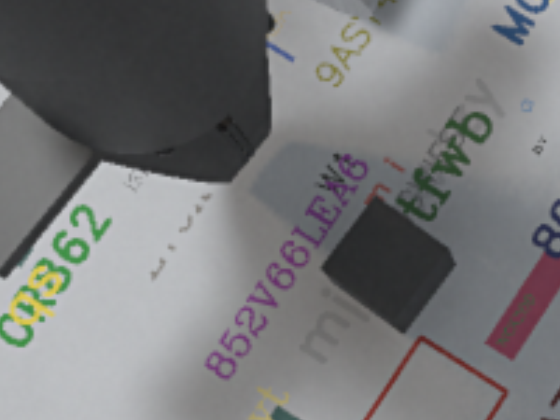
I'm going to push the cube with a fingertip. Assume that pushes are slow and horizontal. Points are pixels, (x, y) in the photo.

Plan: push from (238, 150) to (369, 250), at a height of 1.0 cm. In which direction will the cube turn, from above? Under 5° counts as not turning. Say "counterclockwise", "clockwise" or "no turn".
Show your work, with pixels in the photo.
In the photo, it goes mostly right.
The center of mass is at (389, 266).
The push's line passes through the center of mass.
Pushing right, through the center of mass, slides it with almost no turn.
Answer: no turn
